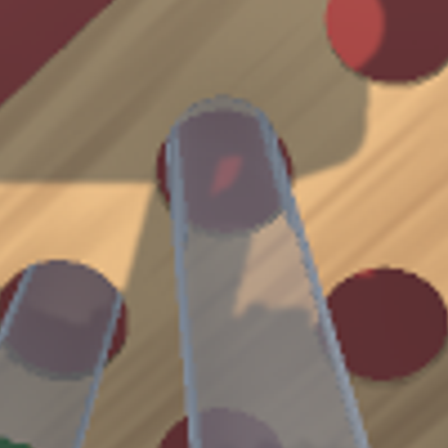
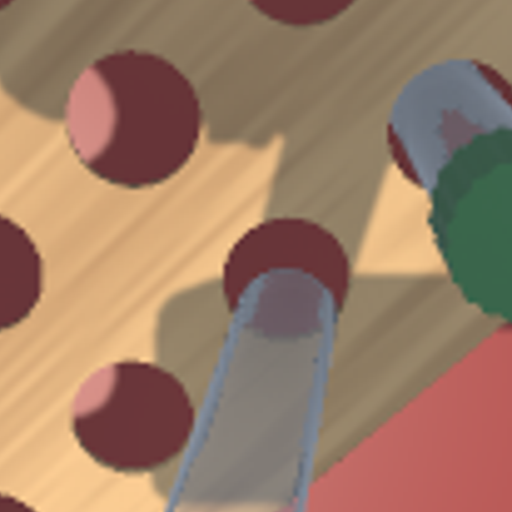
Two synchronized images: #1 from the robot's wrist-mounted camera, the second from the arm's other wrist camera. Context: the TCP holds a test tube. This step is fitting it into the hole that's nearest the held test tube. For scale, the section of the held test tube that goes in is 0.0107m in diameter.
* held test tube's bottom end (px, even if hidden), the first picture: (221, 145)
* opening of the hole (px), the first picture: (224, 175)
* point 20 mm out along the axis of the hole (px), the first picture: (208, 272)
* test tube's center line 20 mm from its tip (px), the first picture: (238, 236)
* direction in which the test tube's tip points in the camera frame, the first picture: [-0.14, -0.24, 0.96]
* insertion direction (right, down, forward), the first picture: [0.00, -0.25, 0.97]
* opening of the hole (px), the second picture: (286, 280)
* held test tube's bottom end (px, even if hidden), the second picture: (287, 314)
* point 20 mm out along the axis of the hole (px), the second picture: (296, 346)
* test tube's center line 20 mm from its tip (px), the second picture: (269, 385)
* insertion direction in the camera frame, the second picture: [0.00, -0.46, 0.89]
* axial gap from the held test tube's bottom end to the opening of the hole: 0.8 mm
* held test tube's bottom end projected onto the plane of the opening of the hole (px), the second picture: (287, 312)
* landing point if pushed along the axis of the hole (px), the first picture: (221, 142)
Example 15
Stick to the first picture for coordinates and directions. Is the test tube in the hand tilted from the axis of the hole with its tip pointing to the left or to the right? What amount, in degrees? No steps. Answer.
left, 8°
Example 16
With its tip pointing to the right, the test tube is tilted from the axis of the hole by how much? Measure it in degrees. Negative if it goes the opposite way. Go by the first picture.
-8
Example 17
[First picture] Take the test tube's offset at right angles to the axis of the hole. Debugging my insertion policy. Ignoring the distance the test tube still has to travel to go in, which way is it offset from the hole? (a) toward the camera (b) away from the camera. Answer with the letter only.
a
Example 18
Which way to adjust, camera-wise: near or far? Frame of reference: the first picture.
Far.
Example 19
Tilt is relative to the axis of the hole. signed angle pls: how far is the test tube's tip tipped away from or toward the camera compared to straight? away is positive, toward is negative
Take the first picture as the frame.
+2°
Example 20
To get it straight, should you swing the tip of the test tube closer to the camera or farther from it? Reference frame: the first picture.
closer
